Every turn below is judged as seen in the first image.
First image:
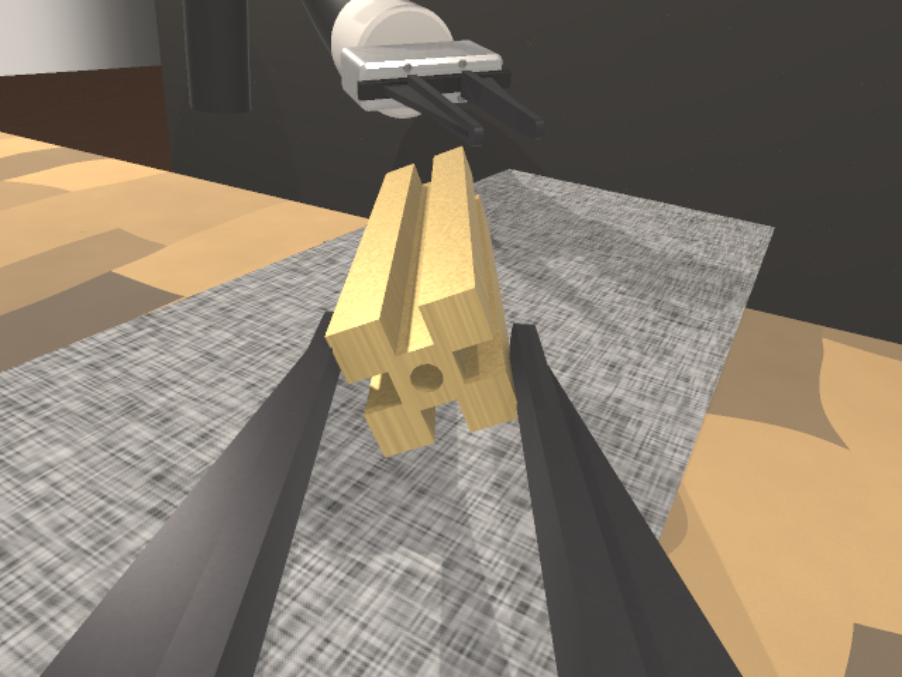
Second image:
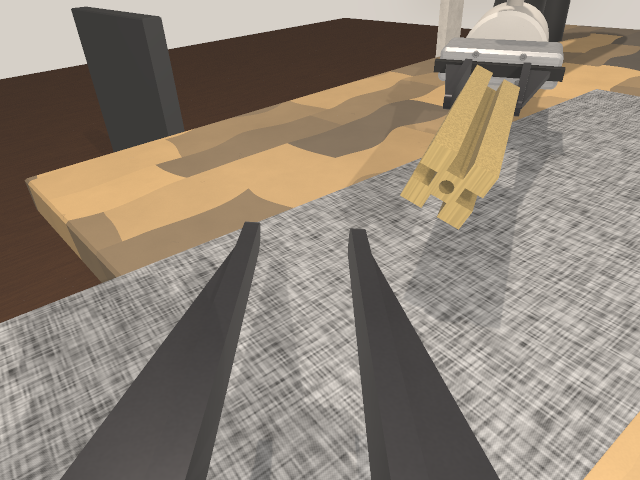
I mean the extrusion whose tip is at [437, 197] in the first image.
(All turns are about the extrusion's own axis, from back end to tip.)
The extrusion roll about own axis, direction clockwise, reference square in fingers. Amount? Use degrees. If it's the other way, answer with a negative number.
-24
